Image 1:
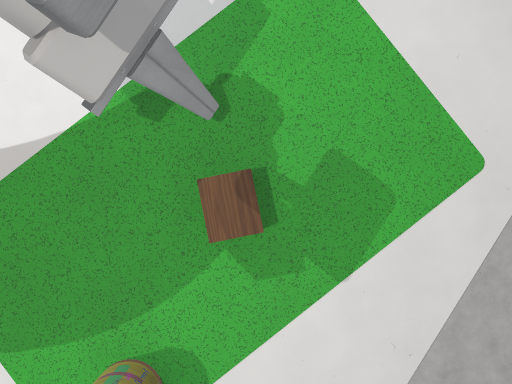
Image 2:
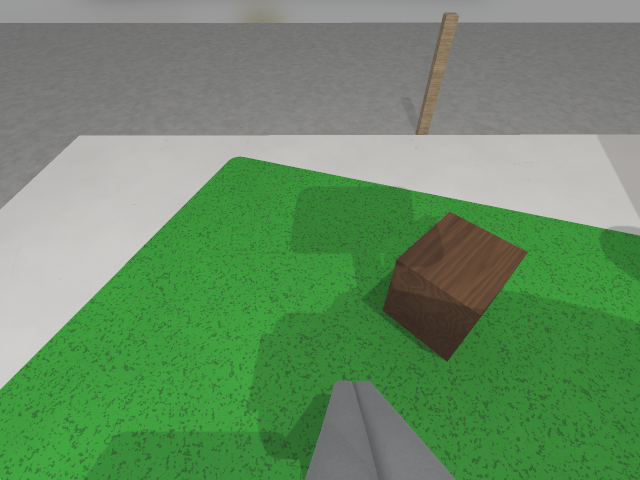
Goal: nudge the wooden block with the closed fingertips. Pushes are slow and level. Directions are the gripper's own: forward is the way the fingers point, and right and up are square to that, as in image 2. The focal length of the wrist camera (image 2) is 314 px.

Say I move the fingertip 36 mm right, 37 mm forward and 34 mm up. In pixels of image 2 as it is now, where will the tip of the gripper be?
(421, 283)

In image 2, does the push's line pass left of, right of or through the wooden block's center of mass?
Left of it

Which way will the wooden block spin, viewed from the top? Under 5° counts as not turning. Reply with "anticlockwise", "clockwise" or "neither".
clockwise

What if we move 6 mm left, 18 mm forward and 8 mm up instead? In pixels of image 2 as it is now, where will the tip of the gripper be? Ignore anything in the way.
(336, 351)
